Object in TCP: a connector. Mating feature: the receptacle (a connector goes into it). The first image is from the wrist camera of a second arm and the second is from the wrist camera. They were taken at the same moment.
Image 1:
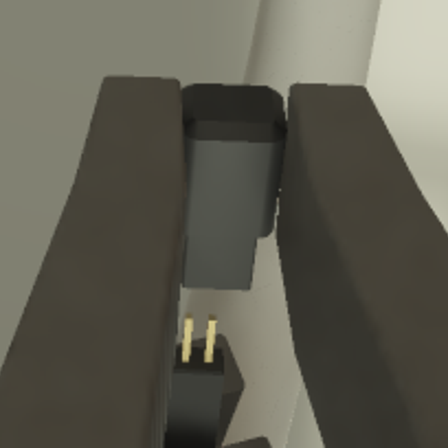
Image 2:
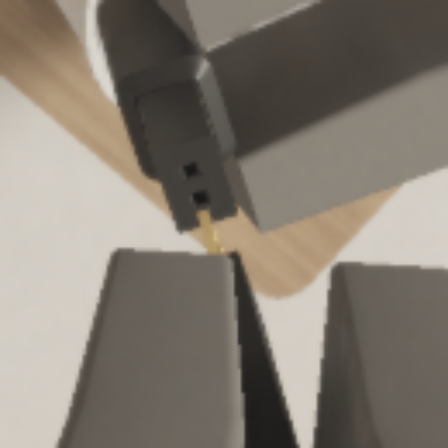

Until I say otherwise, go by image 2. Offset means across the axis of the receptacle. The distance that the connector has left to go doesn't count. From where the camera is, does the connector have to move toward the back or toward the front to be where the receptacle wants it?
back

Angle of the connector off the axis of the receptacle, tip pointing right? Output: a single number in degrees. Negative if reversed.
+1

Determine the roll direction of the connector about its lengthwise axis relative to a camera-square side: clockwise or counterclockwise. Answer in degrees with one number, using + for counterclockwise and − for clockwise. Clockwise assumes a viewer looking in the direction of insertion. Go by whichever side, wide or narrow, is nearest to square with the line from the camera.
+5
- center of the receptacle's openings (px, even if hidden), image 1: [215, 271]
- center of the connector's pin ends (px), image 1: [200, 316]
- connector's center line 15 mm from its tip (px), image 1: [192, 400]
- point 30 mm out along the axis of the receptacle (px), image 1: [197, 442]
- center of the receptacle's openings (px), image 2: [195, 185]
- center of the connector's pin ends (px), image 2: [209, 229]
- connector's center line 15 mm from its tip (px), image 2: [243, 361]
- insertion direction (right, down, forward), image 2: [-0.10, -0.40, 0.91]
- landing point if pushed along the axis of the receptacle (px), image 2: [192, 173]
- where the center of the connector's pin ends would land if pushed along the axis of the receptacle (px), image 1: [205, 271]
